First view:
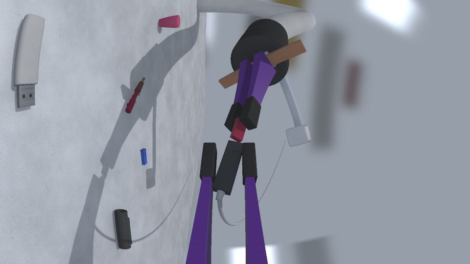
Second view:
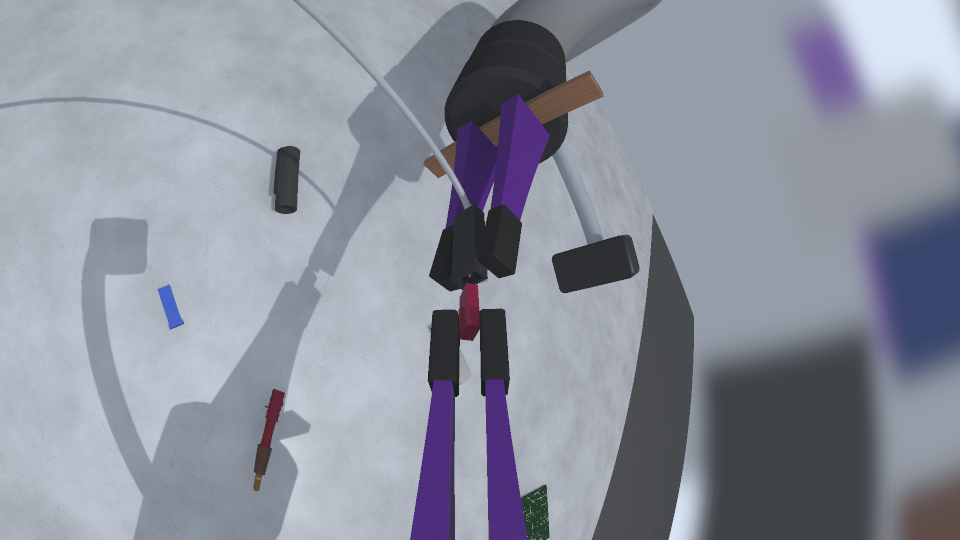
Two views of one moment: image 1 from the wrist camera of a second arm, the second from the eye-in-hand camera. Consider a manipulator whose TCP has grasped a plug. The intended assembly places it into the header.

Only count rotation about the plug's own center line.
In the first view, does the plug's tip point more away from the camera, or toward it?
toward

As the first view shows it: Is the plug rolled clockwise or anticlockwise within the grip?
anticlockwise

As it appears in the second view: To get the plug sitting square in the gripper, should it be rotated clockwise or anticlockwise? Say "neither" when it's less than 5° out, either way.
anticlockwise
